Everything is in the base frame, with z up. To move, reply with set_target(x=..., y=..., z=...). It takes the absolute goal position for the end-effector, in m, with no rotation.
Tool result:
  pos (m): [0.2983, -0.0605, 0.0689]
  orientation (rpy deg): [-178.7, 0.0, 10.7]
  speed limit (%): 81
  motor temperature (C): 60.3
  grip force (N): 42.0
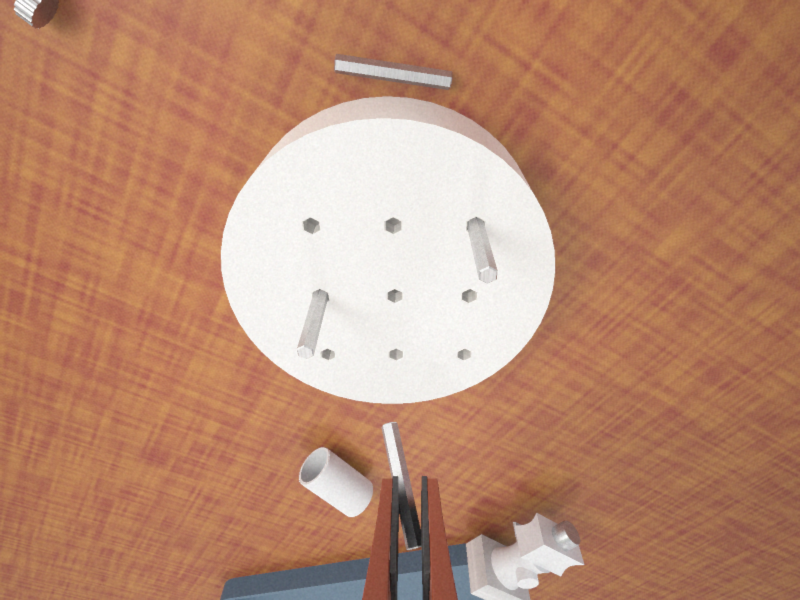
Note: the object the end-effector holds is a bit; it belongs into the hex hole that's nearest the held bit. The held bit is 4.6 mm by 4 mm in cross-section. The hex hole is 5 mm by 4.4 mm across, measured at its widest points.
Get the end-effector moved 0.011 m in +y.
set_target(x=0.2983, y=-0.0495, z=0.0689)
